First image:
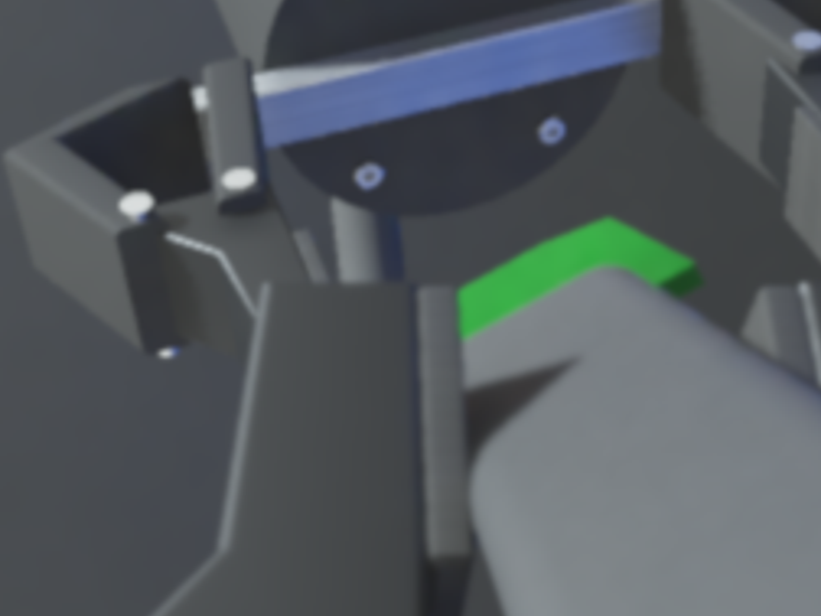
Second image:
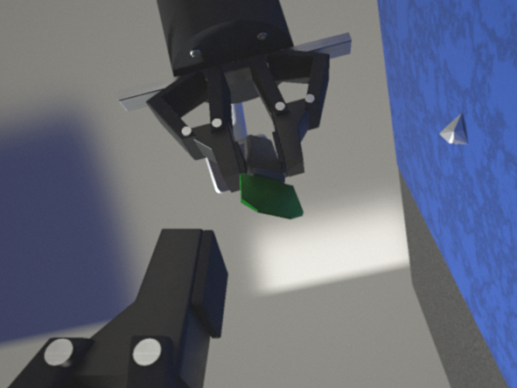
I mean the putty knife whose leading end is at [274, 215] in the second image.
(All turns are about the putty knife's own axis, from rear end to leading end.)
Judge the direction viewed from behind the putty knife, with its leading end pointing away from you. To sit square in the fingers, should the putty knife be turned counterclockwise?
no
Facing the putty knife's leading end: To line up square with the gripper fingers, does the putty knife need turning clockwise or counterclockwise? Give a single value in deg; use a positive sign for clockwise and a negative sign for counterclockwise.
-30
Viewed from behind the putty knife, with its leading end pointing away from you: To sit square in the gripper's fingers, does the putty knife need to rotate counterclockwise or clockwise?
clockwise
